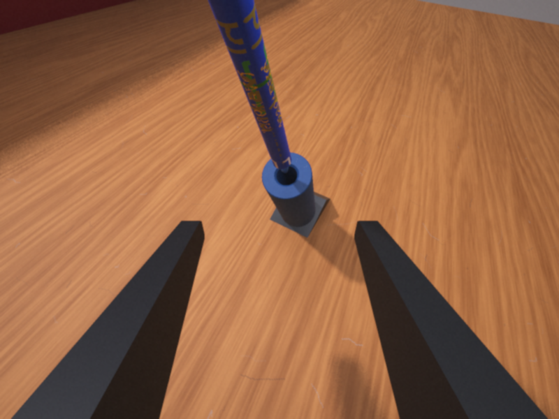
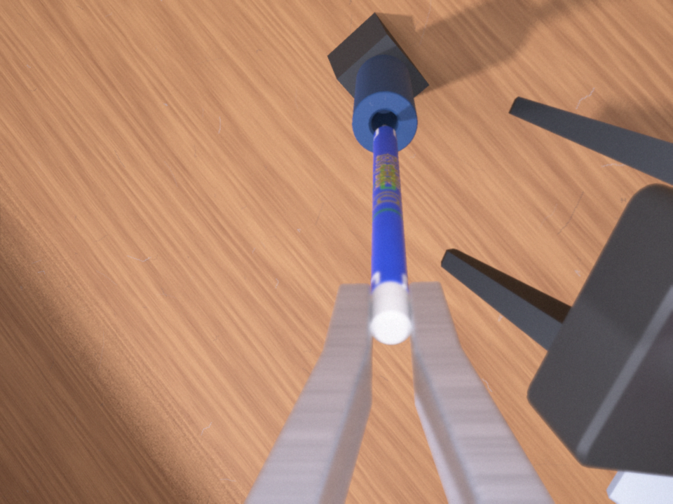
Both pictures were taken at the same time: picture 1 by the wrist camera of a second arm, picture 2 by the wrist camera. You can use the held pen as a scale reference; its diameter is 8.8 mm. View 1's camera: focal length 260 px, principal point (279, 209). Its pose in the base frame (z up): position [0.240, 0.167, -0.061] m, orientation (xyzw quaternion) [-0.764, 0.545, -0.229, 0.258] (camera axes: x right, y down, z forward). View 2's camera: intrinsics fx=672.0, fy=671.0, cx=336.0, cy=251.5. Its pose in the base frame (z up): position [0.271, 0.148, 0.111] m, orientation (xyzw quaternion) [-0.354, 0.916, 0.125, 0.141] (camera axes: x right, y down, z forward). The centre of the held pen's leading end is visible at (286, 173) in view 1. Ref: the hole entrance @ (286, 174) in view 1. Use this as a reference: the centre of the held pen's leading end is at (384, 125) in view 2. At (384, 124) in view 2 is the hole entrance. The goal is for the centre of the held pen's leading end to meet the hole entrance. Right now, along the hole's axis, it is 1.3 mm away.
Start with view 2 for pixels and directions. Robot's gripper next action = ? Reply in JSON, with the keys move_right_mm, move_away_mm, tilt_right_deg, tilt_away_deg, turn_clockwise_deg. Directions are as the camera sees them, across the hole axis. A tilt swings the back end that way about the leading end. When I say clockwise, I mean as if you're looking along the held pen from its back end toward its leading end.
{"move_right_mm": 0.0, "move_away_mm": 0.0, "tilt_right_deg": 0, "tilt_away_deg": 0, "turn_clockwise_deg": 0}
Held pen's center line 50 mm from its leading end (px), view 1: (266, 110)
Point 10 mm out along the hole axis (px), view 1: (283, 166)
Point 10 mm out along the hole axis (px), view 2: (385, 132)
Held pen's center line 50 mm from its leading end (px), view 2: (386, 172)
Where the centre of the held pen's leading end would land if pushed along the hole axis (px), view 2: (384, 124)
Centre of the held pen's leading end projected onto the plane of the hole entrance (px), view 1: (286, 174)
